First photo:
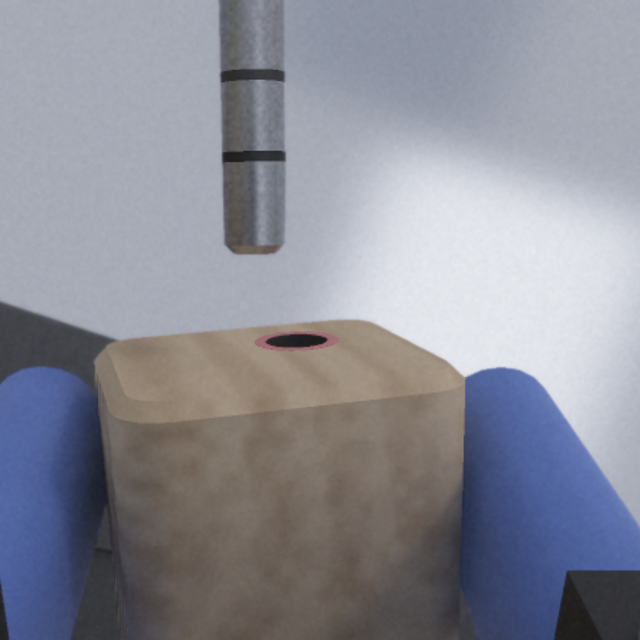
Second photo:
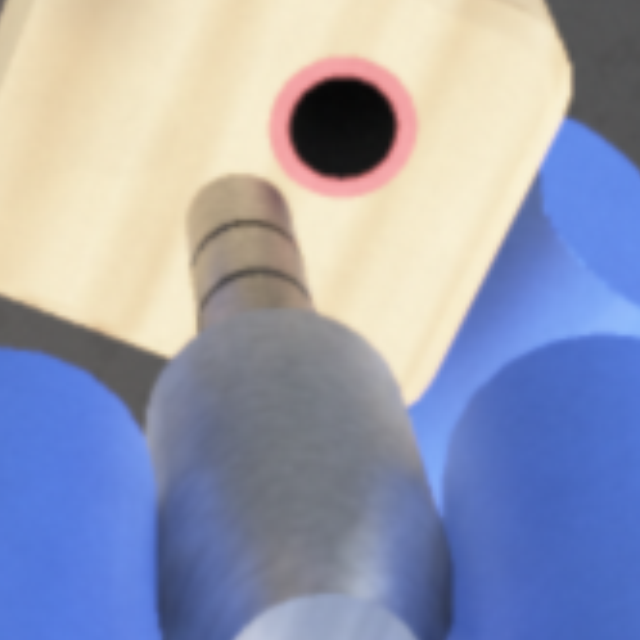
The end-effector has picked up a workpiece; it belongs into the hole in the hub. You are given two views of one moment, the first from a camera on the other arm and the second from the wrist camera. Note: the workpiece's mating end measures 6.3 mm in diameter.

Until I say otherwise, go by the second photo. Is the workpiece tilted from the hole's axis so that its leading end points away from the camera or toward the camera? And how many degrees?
away, 1°
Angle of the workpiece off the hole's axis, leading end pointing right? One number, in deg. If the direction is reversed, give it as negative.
-3
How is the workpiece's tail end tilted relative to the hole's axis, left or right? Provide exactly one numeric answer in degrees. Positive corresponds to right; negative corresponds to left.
3
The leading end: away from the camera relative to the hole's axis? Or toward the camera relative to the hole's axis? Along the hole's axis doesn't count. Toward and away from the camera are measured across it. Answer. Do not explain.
away
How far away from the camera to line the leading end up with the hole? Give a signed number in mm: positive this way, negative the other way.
-1
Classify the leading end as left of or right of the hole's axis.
left
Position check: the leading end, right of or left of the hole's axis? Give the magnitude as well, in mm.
left, 7 mm
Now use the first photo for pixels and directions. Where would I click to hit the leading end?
(255, 253)
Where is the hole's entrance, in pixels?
(296, 340)
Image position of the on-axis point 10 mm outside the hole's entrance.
(293, 251)
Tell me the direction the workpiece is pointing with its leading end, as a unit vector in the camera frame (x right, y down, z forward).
[0.01, 0.97, 0.22]
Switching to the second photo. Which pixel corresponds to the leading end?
(237, 218)
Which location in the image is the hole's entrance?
(342, 127)
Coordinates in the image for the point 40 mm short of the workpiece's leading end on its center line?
(293, 523)
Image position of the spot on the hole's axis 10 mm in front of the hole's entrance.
(350, 184)
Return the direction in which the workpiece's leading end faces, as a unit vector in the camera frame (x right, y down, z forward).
[-0.08, -0.43, 0.90]
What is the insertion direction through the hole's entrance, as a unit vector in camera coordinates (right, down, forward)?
[-0.02, -0.46, 0.89]
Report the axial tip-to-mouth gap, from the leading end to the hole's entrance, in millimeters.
11 mm
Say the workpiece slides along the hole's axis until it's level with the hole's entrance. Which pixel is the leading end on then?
(236, 157)
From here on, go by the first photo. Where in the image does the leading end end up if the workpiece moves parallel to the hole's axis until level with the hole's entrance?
(259, 354)
